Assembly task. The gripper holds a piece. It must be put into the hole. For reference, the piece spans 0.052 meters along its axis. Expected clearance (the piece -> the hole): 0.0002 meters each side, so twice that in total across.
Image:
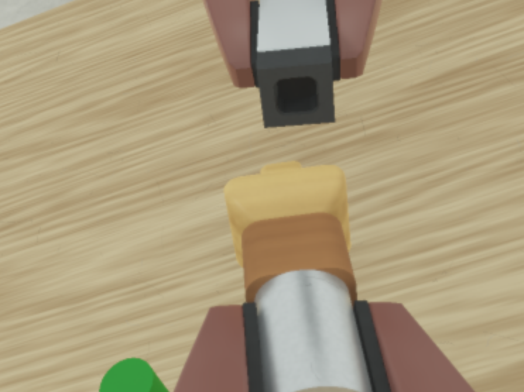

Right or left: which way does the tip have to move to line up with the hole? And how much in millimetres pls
3.0 mm right
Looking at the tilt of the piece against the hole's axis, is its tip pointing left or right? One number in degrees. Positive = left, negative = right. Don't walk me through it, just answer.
5
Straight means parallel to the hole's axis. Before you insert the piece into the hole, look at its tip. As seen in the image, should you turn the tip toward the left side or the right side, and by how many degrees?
The right side, 5 degrees
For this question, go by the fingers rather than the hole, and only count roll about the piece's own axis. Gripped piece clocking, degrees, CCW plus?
+8°
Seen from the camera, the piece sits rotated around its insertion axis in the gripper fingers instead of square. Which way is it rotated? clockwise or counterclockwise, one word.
counterclockwise
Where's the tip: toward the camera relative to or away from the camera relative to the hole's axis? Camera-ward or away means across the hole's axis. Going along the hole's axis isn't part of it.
away
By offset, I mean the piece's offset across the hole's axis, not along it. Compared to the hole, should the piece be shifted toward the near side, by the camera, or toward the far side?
Toward the near side, 5.1 mm.
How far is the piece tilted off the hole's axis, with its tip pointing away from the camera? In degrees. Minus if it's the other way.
3
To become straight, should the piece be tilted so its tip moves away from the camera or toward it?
It should be tilted so its tip moves toward the camera.
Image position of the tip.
[282, 178]
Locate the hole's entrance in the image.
[296, 96]
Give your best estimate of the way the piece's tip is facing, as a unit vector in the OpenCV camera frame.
[0.00, -0.57, 0.82]
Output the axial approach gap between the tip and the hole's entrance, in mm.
20.0
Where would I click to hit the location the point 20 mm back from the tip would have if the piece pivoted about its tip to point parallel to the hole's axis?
[282, 254]
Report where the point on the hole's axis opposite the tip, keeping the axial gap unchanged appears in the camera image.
[298, 155]
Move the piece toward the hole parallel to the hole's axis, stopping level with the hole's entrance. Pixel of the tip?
[282, 118]
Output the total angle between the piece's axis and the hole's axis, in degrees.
6
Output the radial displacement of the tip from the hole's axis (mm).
5.9
